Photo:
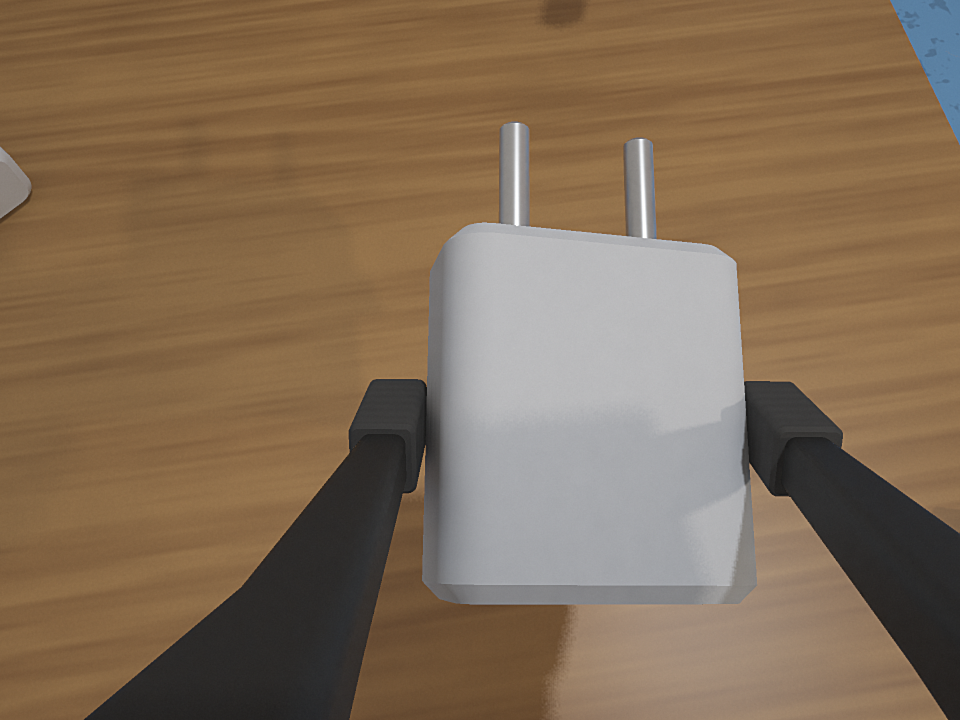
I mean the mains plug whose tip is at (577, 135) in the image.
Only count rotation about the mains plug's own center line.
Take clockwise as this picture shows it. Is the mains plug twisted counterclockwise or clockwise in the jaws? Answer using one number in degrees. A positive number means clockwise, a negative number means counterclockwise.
+14
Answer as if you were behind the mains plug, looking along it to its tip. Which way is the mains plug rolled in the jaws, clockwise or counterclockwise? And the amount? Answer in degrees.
clockwise, 14 degrees
